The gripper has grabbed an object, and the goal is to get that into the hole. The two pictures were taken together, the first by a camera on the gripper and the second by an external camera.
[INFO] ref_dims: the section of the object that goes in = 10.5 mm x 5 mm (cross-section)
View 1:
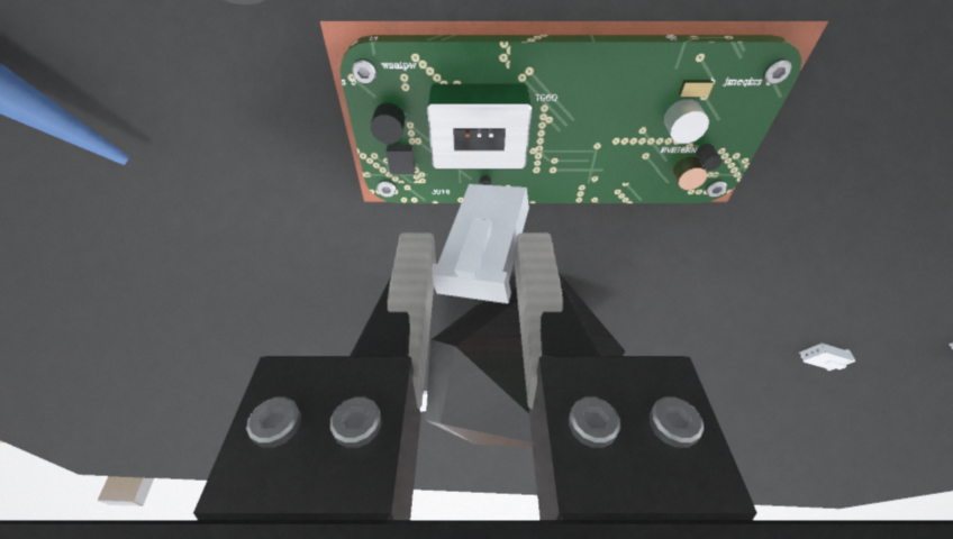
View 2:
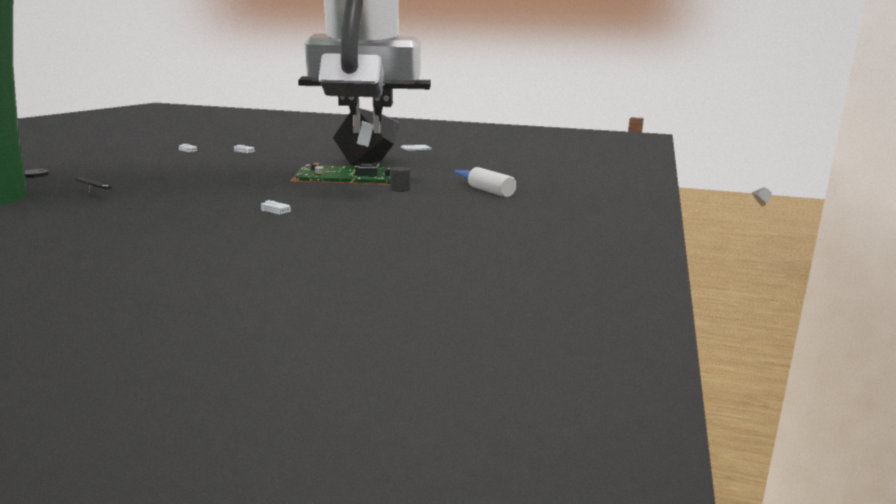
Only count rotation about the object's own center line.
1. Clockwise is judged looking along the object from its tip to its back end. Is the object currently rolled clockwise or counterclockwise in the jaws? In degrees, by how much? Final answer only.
clockwise, 10°
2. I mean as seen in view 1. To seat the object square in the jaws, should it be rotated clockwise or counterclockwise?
clockwise
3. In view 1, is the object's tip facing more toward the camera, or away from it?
away
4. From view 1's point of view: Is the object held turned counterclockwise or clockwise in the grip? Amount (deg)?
counterclockwise, 10°
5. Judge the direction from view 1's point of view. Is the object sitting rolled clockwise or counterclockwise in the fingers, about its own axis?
counterclockwise
